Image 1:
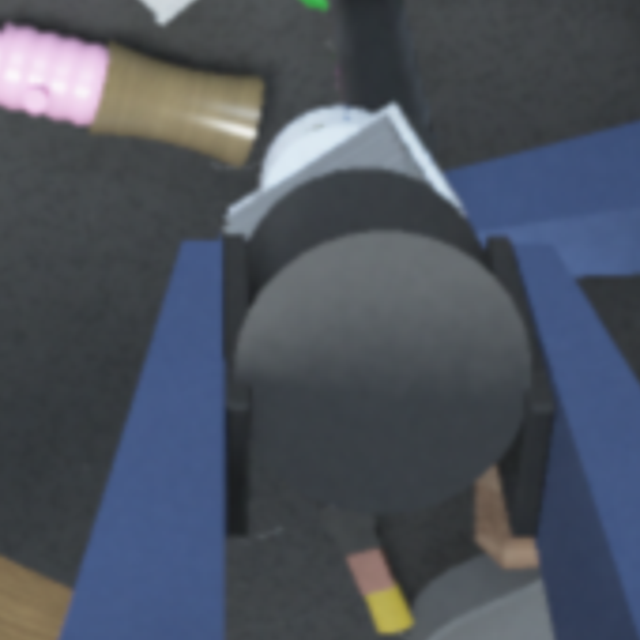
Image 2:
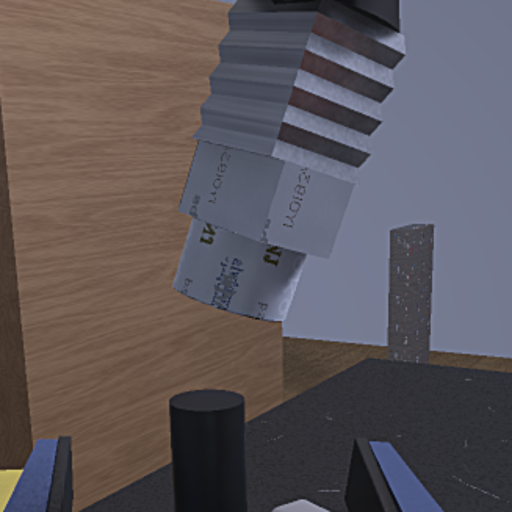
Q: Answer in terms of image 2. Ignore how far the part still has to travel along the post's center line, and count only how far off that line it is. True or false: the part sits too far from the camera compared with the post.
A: True
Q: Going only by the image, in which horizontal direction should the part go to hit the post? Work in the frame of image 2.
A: Leftward
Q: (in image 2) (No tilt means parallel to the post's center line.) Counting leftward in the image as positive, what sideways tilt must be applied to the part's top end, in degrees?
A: 19.1°
